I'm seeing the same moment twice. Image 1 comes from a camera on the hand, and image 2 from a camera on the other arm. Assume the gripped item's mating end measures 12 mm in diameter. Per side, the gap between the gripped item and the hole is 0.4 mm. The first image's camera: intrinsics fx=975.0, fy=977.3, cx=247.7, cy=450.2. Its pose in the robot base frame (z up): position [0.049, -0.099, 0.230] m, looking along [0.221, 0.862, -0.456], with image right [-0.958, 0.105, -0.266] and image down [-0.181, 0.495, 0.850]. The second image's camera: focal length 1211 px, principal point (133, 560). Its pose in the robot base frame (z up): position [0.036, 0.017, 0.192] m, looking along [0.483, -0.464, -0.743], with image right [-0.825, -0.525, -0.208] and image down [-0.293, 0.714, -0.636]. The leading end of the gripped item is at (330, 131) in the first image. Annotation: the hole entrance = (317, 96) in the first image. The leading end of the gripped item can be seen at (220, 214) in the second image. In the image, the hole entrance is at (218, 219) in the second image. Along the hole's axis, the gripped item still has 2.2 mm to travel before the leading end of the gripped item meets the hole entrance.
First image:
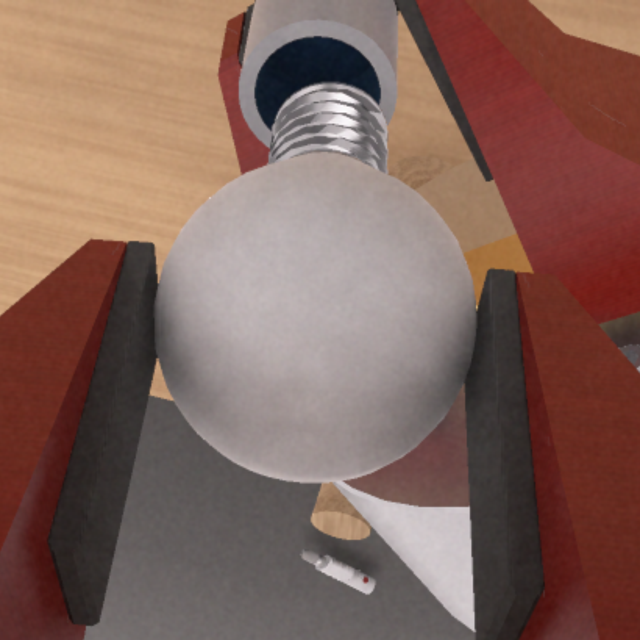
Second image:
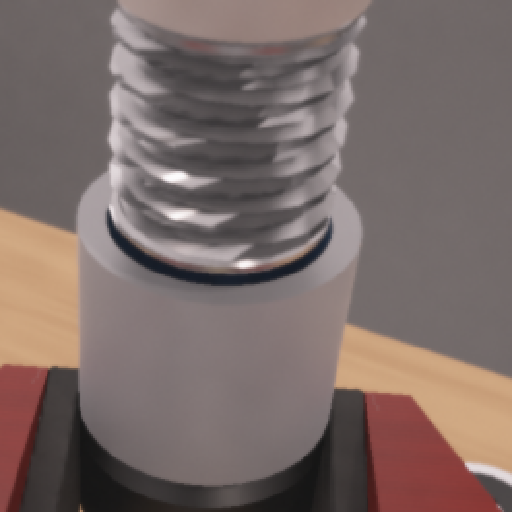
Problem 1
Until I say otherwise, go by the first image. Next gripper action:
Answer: Move the gripped item 1.7 mm to the left and 2.5 mm toward the viewer. Then push it straight in.

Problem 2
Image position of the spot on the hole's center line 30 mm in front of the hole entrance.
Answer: (295, 301)

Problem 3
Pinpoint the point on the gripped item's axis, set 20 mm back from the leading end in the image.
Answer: (318, 263)

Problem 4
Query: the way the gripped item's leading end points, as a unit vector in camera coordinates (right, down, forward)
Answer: [0.10, -0.79, 0.61]

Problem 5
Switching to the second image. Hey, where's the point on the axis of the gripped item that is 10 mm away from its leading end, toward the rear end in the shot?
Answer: (235, 26)

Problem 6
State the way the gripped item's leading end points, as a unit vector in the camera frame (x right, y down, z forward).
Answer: [-0.02, 0.67, 0.74]

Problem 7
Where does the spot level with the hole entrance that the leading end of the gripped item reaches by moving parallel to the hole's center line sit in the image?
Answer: (217, 249)

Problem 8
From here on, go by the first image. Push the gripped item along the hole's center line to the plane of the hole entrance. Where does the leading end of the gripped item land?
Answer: (331, 119)

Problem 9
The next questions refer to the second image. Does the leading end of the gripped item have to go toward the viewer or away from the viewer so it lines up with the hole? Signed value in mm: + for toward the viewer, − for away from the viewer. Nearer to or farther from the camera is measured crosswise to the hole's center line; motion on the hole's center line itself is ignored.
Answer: -3.0
